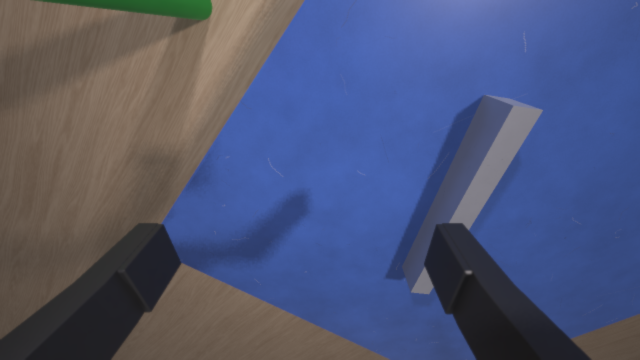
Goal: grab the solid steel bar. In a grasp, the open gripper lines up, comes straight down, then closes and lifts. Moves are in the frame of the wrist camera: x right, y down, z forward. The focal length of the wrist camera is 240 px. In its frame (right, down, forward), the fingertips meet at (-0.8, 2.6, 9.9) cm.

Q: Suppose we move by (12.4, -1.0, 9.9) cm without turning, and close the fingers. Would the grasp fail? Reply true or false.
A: false

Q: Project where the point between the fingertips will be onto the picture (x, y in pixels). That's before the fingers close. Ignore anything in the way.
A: (460, 199)

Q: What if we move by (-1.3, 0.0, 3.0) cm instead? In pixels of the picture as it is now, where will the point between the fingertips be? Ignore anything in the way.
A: (280, 229)

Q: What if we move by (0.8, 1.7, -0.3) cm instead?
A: (318, 290)
